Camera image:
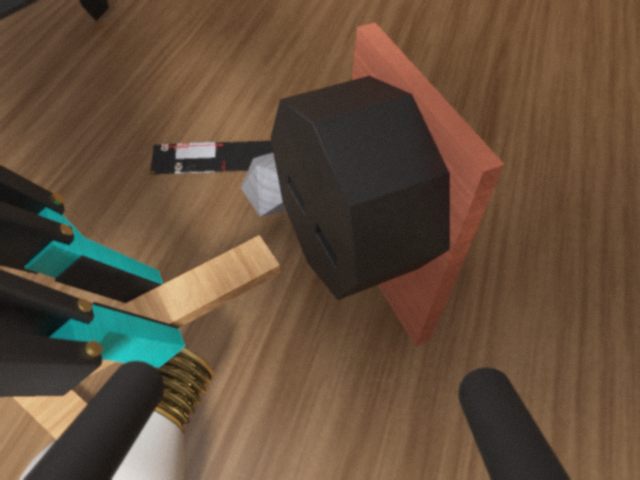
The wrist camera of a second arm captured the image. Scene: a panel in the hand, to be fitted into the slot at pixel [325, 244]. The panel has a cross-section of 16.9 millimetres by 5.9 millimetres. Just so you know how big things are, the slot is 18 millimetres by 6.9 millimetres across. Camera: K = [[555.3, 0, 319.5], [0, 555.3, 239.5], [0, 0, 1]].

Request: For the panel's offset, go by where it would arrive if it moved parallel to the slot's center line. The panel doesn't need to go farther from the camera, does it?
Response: No, it doesn't.

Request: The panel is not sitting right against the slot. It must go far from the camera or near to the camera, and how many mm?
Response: Near to the camera, by 18.1 mm.

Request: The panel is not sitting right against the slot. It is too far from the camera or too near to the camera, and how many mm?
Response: Too far from the camera, by 18.1 mm.

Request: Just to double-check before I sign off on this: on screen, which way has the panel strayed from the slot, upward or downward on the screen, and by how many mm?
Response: Upward, 3.8 mm

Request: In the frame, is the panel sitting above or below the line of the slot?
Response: Above

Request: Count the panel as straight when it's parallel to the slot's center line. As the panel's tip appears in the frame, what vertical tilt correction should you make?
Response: Tip tilted down

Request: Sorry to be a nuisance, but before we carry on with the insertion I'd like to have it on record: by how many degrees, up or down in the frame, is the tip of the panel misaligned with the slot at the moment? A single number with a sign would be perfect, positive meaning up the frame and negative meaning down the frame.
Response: +8°
